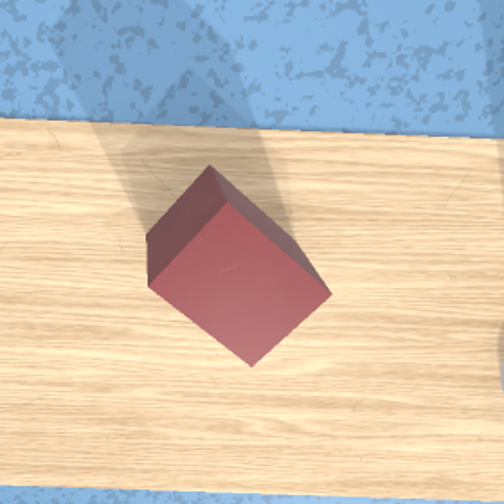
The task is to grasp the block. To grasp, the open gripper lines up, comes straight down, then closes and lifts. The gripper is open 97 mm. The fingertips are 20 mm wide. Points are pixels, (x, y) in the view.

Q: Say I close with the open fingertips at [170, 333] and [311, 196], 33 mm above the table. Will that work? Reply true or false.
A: true
